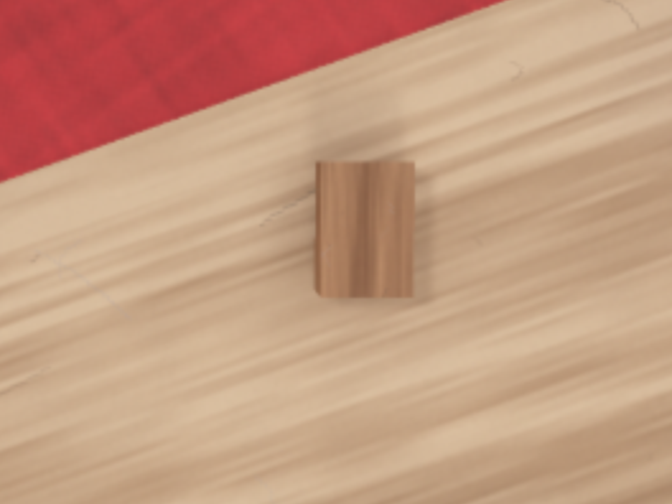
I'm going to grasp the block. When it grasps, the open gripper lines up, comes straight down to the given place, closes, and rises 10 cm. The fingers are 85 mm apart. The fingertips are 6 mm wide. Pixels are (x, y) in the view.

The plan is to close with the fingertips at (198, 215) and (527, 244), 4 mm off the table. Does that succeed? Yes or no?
Yes
